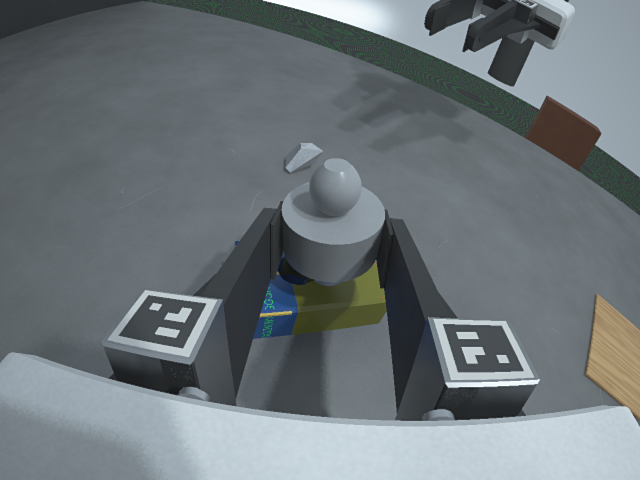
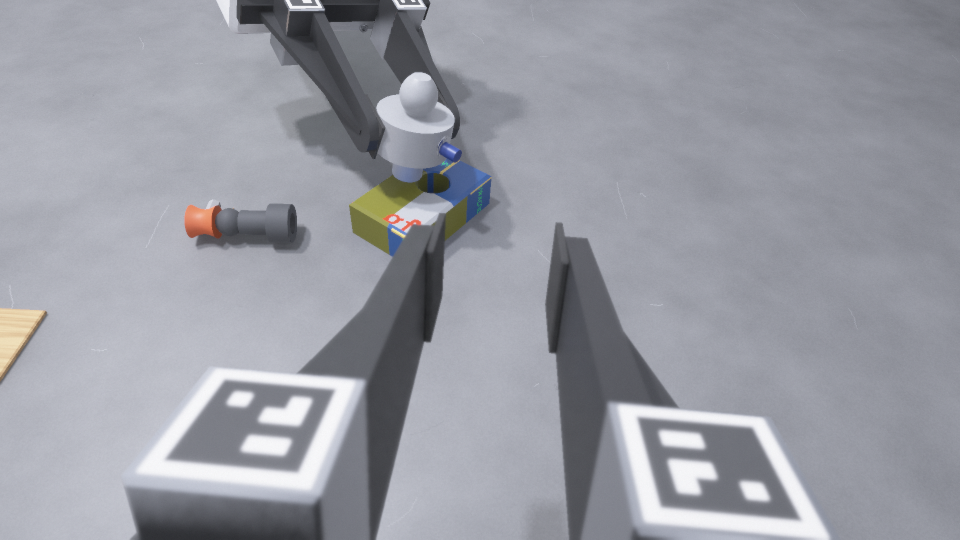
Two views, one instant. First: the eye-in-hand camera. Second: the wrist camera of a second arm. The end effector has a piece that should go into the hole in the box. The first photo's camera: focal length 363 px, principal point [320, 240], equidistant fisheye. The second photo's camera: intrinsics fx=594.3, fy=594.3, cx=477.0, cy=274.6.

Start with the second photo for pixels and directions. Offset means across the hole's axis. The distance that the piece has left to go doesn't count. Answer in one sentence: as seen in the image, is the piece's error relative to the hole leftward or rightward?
Its error is leftward.
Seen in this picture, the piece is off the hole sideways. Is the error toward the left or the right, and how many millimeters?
Toward the left, 12.8 mm
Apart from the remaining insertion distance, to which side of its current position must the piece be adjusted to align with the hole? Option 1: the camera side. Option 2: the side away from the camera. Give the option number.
2
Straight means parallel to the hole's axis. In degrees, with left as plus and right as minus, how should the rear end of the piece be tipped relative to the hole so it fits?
+9°
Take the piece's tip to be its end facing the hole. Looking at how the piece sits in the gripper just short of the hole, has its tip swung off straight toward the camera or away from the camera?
Its tip has swung 4° toward the camera.
